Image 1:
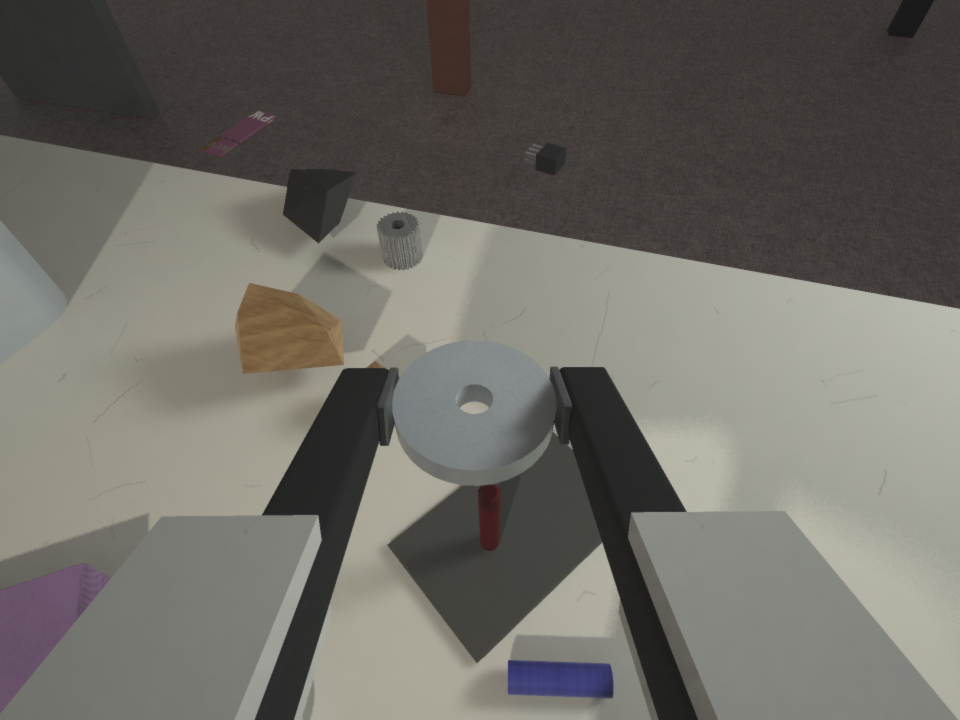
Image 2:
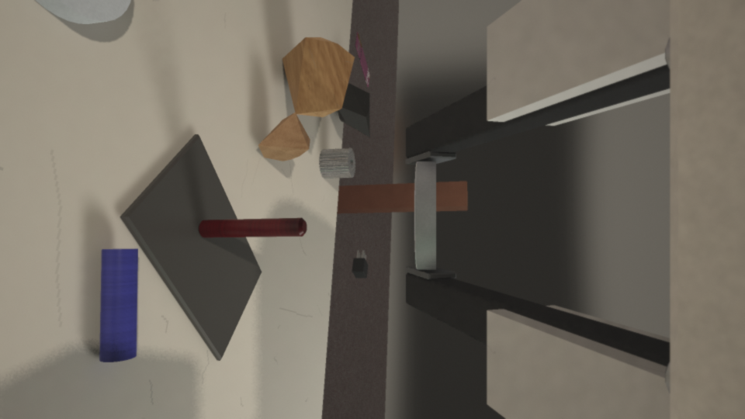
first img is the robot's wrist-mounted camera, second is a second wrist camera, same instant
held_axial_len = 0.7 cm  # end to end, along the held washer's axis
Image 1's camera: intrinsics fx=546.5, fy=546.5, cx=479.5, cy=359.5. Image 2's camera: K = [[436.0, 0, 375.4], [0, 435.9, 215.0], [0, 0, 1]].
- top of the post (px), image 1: [489, 491]
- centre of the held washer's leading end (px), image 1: [474, 415]
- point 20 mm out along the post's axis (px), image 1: [489, 461]
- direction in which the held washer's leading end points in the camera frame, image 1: [0.00, 0.67, 0.74]
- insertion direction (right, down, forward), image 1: [0.02, 0.62, 0.79]
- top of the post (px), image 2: [304, 227]
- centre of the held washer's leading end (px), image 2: [417, 215]
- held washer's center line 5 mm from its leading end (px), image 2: [430, 215]
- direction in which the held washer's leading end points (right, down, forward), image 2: [-0.99, 0.00, 0.14]
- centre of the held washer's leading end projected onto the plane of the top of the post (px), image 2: [304, 217]
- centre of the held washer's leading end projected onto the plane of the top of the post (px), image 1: [477, 490]
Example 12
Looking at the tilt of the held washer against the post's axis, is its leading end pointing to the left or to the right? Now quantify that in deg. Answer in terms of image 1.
left, 1°
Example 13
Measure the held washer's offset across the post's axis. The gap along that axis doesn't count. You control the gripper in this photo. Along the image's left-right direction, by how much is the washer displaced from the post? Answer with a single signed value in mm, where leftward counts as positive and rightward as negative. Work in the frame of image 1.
+3.5 mm
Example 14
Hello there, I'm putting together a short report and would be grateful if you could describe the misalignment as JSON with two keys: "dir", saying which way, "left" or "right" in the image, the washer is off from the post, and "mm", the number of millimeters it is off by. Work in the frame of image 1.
{"dir": "left", "mm": 3.5}
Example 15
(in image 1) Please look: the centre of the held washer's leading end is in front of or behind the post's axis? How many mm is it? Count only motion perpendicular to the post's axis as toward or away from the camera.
behind, 0.4 mm
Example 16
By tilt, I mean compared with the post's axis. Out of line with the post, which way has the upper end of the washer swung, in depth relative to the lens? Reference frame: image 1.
Away from the lens
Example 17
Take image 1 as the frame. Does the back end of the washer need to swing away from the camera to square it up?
No
